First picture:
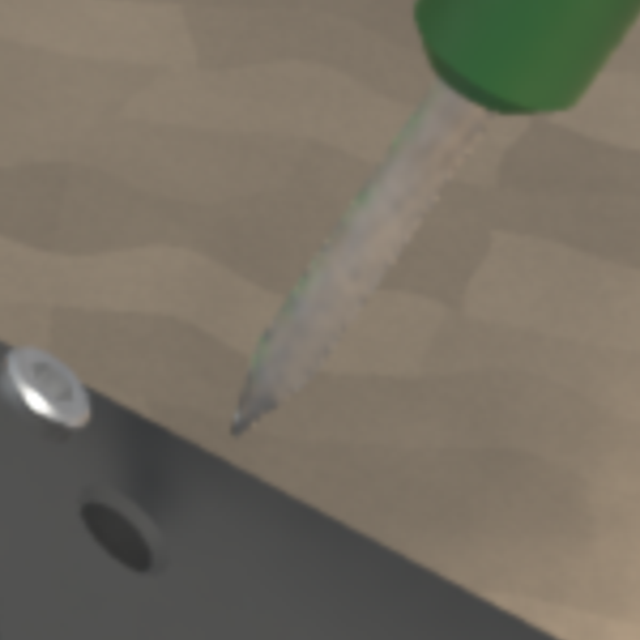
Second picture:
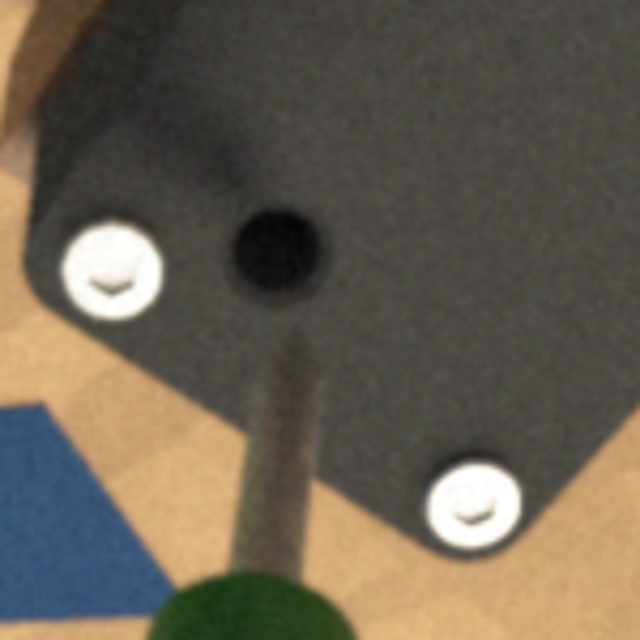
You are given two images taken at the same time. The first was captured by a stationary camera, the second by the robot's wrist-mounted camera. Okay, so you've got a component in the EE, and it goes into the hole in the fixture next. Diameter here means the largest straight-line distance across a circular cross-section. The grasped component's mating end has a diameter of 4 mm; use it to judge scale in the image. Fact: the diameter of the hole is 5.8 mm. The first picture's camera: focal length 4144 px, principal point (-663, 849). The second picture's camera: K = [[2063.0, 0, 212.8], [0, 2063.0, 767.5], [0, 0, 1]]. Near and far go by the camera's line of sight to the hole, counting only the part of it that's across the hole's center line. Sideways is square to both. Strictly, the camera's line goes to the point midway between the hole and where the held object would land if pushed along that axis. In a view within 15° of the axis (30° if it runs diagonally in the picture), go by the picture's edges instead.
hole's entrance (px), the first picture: (123, 529)
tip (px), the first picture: (234, 433)
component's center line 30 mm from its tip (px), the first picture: (497, 50)
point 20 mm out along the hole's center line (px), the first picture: (336, 320)
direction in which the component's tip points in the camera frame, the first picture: [-0.36, 0.66, 0.66]
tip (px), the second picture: (297, 326)
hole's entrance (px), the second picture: (277, 255)
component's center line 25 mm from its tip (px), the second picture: (262, 592)
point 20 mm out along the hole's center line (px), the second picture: (295, 395)
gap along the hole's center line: 10 mm
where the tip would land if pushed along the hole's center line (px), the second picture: (287, 258)
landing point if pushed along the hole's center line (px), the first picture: (127, 538)
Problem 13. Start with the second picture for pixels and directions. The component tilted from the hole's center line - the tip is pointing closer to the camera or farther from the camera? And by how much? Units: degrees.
closer, 7°
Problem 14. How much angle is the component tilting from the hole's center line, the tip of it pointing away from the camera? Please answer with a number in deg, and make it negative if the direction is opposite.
-7
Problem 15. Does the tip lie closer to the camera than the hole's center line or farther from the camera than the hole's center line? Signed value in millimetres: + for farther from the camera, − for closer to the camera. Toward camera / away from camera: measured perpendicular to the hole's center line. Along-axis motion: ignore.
0
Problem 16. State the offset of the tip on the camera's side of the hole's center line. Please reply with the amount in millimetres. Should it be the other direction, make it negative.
0
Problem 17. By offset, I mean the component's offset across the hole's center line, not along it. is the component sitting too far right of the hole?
yes
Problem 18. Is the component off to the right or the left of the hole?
It's off to the right.
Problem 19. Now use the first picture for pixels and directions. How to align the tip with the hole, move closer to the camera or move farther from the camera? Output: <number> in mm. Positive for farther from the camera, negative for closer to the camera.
0
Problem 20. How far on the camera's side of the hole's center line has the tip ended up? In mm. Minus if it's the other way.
0
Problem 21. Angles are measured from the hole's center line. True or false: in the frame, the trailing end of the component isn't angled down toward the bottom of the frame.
True
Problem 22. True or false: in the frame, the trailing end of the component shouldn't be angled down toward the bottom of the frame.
False
